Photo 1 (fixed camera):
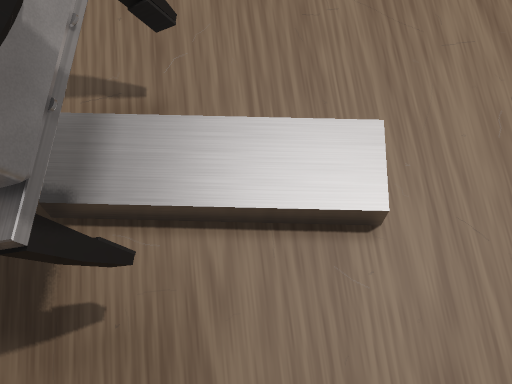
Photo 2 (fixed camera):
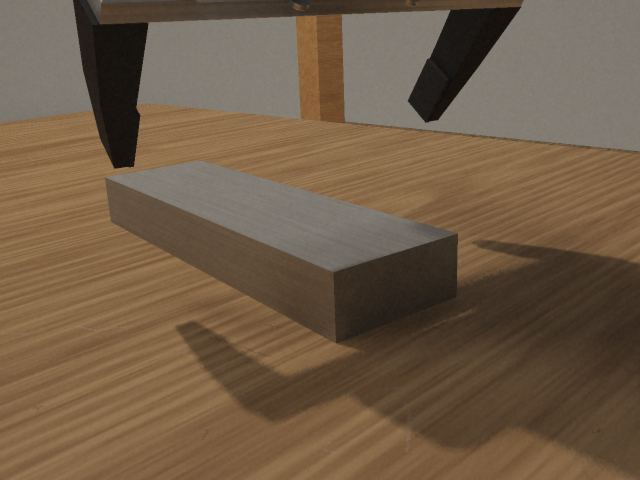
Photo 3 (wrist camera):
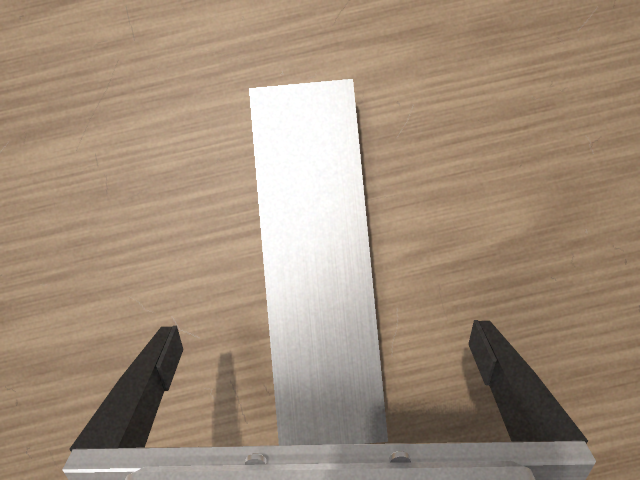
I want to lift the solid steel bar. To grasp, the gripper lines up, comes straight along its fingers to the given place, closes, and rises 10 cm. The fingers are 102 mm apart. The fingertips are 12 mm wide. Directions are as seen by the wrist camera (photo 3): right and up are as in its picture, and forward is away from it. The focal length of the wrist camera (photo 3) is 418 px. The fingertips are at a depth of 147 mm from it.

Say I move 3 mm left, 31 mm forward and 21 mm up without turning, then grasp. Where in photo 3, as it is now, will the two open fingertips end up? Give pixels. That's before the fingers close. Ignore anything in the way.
(198, 270) and (437, 265)

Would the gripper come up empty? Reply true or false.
false

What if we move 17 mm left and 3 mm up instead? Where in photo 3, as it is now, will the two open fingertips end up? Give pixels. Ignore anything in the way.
(133, 328) and (423, 323)
